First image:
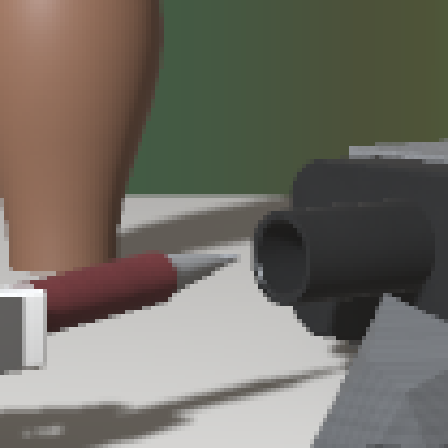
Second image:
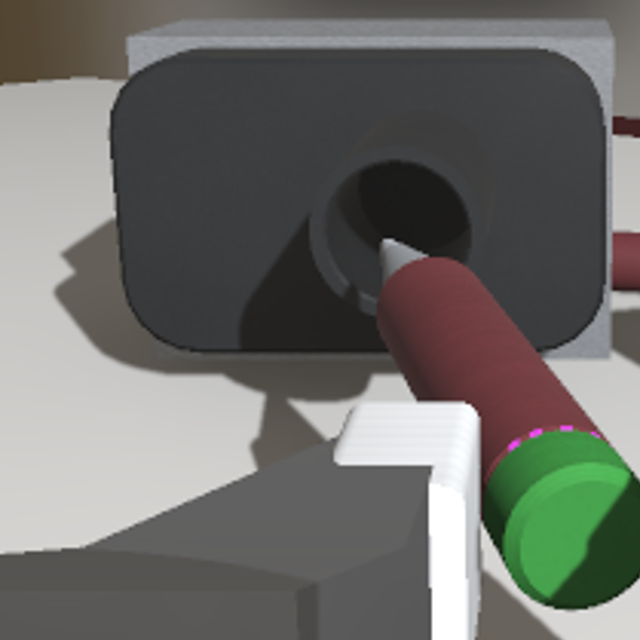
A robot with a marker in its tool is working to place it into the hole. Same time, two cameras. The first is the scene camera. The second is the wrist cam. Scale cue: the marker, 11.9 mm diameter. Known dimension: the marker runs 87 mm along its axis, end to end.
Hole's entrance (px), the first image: (280, 258)
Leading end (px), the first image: (238, 256)
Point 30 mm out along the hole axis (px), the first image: (172, 268)
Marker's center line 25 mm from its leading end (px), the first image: (166, 274)
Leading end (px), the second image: (386, 242)
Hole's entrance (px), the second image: (397, 234)
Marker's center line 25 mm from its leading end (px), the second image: (425, 301)
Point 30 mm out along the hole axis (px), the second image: (370, 286)
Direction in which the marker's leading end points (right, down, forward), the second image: [-0.28, -0.36, 0.89]
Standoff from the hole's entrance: 12.0 mm
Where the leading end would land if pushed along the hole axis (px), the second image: (396, 224)
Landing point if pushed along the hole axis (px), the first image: (280, 252)

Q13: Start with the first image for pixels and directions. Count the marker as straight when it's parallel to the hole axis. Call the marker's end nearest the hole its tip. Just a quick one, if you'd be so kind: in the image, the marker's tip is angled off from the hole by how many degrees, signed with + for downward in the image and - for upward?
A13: -6°

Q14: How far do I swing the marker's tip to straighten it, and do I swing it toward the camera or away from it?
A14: 15°, toward the camera

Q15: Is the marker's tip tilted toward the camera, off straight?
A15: No.

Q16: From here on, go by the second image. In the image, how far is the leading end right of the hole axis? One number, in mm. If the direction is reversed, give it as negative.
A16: 0.0
